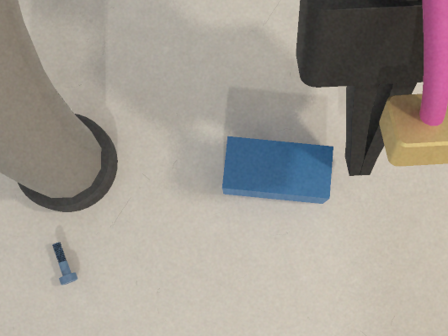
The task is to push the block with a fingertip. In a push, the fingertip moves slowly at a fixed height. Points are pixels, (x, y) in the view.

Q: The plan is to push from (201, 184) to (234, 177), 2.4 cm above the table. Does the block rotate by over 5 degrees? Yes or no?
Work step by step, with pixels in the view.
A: In the view, it goes mostly right.
The center of mass is at (276, 171).
The push's line passes through the center of mass.
Pushing right, through the center of mass, slides it with almost no turn.
Answer: No
